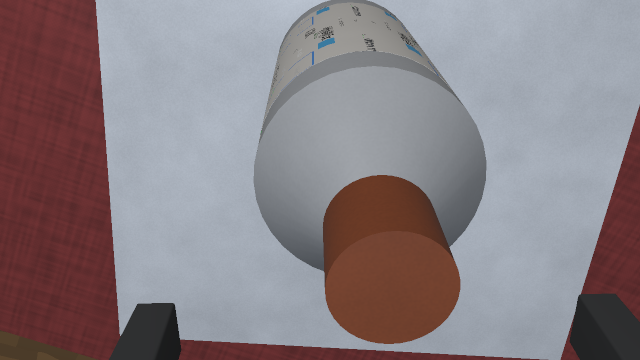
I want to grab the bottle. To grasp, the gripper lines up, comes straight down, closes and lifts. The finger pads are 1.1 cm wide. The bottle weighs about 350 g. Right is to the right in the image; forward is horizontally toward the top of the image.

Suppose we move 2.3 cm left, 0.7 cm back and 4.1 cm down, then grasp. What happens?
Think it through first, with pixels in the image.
Open fingertips: [119, 245] and [407, 239]
Their height above the table: 15.4 cm
Way in: a finger hits the bottle at [427, 278].
Answer: A finger hits the bottle on the way in.
